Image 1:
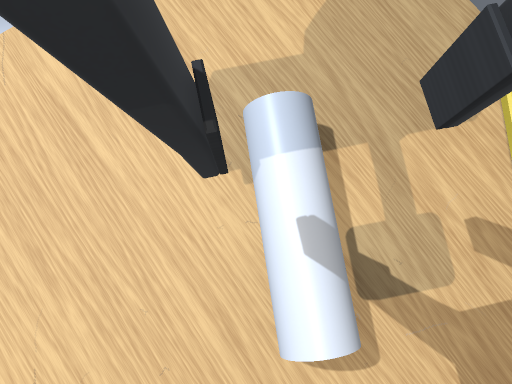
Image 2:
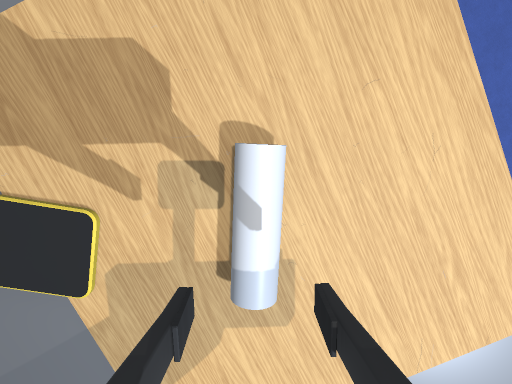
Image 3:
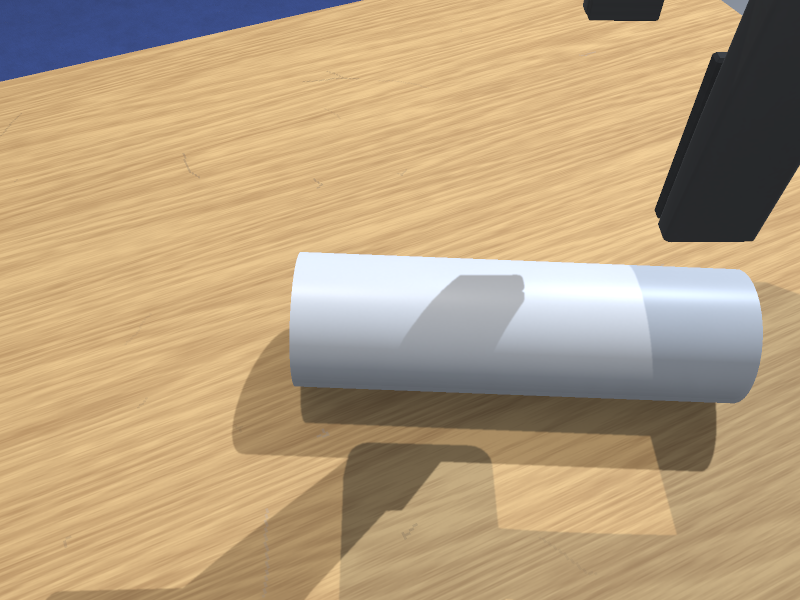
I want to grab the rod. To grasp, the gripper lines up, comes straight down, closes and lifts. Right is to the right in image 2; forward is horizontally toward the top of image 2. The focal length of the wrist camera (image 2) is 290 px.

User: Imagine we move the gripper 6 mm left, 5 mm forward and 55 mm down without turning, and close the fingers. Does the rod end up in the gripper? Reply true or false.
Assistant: false
